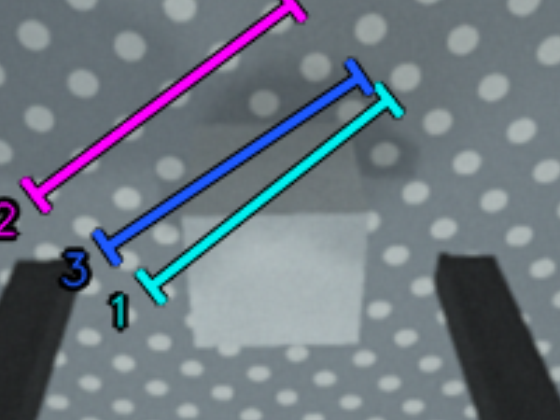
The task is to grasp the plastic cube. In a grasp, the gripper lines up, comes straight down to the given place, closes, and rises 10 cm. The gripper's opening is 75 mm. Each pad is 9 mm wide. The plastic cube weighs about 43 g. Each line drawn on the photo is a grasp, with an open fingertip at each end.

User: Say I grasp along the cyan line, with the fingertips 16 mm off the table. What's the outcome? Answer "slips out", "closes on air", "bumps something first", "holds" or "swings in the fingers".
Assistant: slips out
